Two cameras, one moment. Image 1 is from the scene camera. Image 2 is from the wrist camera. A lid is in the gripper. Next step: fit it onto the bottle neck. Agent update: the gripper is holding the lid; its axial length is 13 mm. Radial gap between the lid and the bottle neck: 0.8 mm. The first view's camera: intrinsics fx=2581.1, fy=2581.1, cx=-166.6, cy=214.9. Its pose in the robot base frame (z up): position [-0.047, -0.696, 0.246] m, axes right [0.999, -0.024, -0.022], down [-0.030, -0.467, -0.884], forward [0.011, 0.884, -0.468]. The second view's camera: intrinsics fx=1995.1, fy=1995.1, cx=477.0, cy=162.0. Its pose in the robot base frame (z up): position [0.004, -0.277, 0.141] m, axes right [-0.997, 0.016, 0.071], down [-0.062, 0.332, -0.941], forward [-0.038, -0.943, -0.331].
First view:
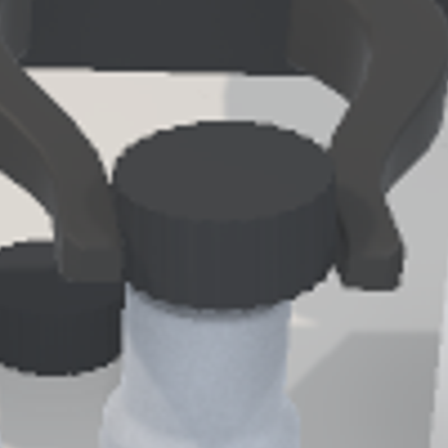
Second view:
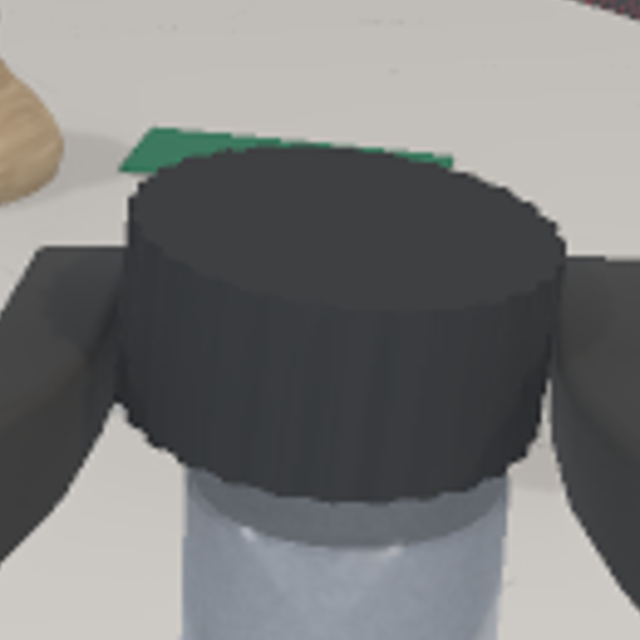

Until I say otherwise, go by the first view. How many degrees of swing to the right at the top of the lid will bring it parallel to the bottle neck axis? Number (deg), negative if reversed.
+3.4

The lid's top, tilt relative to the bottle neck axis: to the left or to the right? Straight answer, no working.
left

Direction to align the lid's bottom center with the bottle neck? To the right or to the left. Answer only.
left

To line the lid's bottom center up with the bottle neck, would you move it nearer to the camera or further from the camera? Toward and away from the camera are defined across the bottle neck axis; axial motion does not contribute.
further

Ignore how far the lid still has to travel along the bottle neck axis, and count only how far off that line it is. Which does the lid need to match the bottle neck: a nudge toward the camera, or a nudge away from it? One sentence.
It needs a nudge away from the camera.
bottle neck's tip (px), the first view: (208, 281)
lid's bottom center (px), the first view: (224, 256)
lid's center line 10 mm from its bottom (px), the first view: (223, 189)
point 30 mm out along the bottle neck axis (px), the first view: (219, 76)
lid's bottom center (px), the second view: (329, 397)
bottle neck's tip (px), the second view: (348, 468)
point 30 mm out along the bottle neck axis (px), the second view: (372, 43)
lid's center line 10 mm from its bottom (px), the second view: (345, 261)
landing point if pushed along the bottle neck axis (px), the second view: (326, 456)
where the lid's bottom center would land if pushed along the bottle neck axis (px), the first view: (222, 286)

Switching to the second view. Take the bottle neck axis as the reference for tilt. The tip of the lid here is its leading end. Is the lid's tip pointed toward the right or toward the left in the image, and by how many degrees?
Toward the left, 3.5°

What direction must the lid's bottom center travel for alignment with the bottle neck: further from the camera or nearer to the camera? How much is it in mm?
1.5 mm nearer

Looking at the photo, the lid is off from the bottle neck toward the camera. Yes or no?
No

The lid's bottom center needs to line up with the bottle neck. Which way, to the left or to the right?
right

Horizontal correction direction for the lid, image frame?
right
